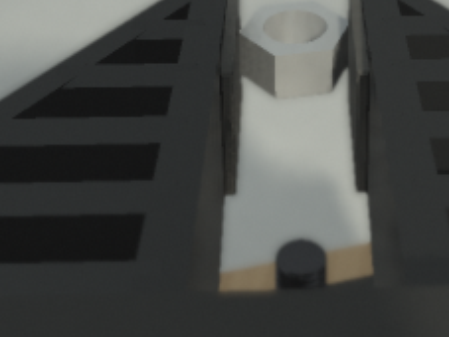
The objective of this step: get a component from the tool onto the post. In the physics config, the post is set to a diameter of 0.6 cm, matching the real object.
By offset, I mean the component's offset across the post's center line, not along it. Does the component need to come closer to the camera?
No.

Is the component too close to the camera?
Yes.

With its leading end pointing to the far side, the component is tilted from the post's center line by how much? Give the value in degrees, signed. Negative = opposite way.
-2

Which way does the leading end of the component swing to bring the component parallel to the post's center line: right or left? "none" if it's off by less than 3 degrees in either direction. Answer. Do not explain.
none
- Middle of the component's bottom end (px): (295, 71)
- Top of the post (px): (301, 255)
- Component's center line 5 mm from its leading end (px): (295, 27)
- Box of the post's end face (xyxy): [275, 237, 326, 275]
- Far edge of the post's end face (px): (301, 236)
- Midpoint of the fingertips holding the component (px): (294, 40)
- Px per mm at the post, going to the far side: 6.6
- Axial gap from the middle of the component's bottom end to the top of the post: 26.0 mm
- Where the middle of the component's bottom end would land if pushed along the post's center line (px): (296, 272)
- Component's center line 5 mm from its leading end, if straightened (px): (295, 28)
